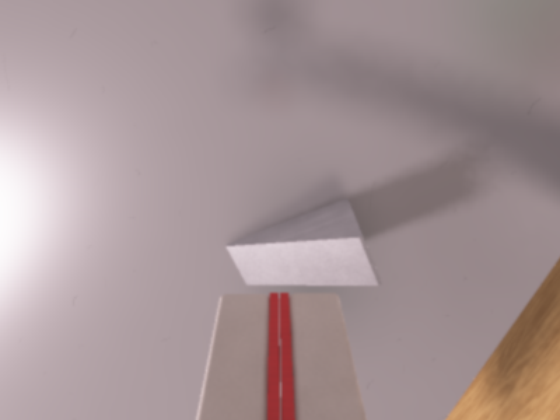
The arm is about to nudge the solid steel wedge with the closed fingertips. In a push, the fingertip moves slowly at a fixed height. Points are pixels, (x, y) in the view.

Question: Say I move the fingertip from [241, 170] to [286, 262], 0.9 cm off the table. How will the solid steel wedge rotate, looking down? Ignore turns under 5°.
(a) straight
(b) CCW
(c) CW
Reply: b
